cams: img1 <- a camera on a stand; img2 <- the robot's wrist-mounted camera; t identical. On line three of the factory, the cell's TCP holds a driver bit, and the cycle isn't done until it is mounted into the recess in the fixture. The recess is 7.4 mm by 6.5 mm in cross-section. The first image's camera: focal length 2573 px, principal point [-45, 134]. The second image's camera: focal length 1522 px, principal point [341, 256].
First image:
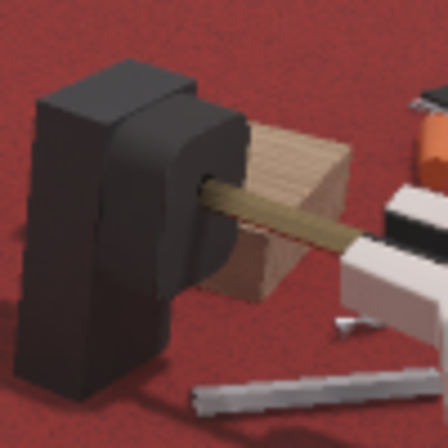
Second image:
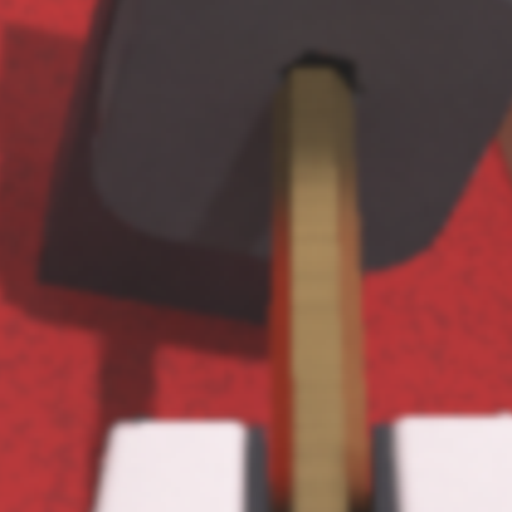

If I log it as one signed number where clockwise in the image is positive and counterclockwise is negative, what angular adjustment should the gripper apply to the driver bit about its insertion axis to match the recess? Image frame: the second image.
18°

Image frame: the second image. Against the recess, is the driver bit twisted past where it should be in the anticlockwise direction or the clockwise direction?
anticlockwise

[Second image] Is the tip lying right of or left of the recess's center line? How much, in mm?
left, 1 mm
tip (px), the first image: [205, 193]
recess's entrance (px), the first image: [206, 189]
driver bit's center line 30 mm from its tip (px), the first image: [328, 236]
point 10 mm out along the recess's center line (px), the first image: [246, 203]
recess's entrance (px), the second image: [319, 85]
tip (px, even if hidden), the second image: [312, 91]
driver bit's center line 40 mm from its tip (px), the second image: [319, 483]
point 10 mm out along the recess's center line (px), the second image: [321, 167]
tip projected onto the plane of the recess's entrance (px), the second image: [312, 90]
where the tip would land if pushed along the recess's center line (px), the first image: [204, 193]
